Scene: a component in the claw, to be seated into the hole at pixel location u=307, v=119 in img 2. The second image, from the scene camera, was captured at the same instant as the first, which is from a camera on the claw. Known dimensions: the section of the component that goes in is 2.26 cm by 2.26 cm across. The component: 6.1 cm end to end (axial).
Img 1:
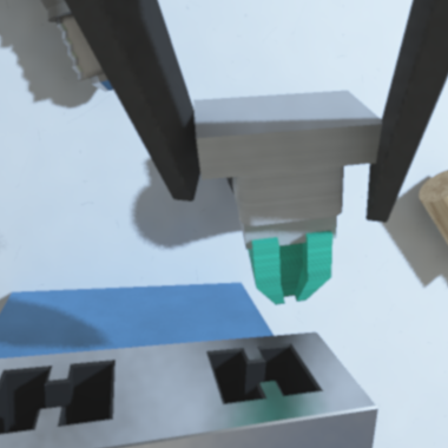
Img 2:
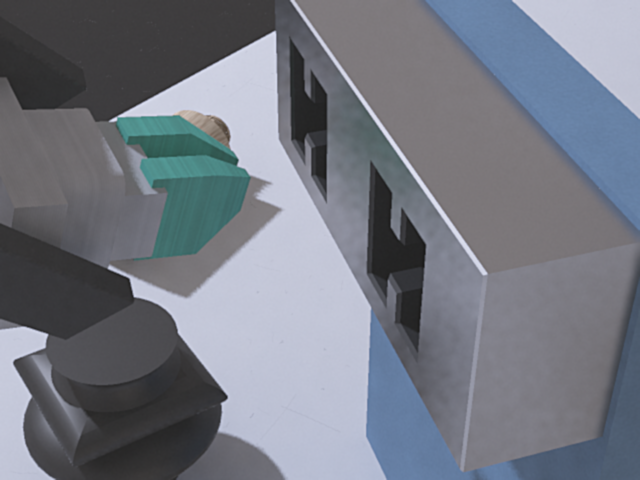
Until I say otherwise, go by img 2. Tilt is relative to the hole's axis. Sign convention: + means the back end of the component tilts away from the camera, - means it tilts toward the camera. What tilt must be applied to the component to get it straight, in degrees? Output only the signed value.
+17
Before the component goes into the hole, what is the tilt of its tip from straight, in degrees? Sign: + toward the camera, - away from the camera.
-17°
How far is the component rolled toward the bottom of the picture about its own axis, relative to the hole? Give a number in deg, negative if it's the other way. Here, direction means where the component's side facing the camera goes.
7
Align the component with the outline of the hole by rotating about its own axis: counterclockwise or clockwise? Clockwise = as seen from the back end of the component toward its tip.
counterclockwise
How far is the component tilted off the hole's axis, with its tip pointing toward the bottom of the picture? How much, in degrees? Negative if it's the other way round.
6
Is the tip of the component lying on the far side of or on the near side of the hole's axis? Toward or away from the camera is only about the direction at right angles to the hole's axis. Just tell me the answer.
far side
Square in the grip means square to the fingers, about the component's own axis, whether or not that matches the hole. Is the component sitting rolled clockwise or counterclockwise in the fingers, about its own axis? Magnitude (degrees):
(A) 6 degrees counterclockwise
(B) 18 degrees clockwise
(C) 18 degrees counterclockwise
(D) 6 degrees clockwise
C
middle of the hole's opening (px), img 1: (261, 370)
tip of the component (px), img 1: (288, 293)
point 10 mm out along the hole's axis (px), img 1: (263, 337)
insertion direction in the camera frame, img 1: [-0.09, 0.97, 0.23]
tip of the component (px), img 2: (237, 181)
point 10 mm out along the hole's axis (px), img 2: (262, 126)
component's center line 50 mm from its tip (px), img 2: (25, 195)
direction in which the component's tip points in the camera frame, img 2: [0.85, -0.09, 0.52]
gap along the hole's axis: 13 mm
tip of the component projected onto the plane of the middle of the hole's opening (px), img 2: (290, 171)
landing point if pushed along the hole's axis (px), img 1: (284, 329)
